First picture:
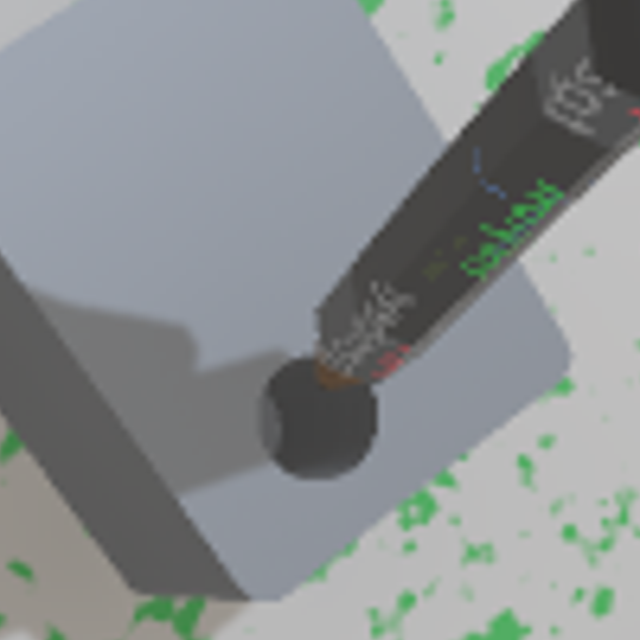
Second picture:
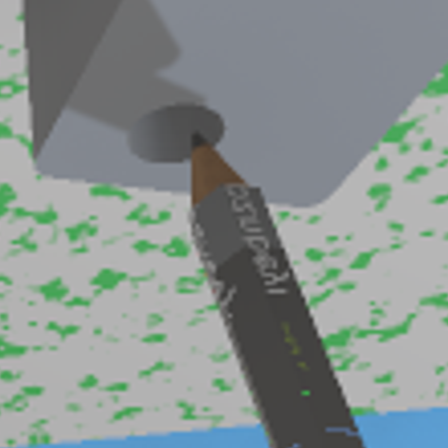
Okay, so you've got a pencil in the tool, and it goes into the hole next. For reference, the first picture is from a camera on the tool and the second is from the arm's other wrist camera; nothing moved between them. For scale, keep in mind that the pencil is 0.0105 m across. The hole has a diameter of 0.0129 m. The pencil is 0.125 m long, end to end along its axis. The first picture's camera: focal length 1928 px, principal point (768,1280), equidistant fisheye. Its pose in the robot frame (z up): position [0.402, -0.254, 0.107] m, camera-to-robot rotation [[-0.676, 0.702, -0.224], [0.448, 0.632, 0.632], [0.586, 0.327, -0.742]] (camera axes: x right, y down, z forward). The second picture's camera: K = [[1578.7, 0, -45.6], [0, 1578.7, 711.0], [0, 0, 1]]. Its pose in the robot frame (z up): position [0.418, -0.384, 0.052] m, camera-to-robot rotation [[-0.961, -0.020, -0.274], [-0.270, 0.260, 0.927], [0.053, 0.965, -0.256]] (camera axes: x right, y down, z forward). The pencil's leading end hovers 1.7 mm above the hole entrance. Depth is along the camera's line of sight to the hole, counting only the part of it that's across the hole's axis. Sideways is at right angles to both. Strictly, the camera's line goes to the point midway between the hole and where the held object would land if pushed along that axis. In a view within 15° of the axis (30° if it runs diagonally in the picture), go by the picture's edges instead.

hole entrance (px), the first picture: (318,417)
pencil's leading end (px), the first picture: (321,386)
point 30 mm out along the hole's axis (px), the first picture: (457,398)
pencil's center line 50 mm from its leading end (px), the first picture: (513,172)
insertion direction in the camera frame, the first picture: [-0.59, -0.33, 0.74]
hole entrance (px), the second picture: (175,134)
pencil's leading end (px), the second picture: (195,135)
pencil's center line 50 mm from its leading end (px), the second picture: (310,431)
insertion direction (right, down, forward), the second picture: [-0.05, -0.97, 0.26]
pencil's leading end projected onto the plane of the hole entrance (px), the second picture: (193,123)
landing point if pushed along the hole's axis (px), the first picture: (314,387)
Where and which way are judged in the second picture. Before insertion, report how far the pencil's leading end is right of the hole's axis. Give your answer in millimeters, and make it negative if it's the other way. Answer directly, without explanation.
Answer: 2
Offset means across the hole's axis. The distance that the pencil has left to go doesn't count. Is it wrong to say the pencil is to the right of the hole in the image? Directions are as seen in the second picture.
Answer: No
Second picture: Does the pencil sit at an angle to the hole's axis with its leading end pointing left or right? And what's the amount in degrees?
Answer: left, 11°
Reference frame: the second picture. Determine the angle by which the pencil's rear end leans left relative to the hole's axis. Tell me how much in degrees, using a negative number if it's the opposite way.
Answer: -11
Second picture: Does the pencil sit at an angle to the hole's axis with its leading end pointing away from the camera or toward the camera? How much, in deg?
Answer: away, 13°
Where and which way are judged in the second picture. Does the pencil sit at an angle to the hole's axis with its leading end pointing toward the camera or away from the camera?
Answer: away
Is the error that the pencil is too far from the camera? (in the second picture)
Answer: No
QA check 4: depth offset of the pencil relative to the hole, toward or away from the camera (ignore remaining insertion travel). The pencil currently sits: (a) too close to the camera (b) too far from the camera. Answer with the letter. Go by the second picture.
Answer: a
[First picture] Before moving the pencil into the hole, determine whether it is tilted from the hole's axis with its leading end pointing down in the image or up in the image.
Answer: down
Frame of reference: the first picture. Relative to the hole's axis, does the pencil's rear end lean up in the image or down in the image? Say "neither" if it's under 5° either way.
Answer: up
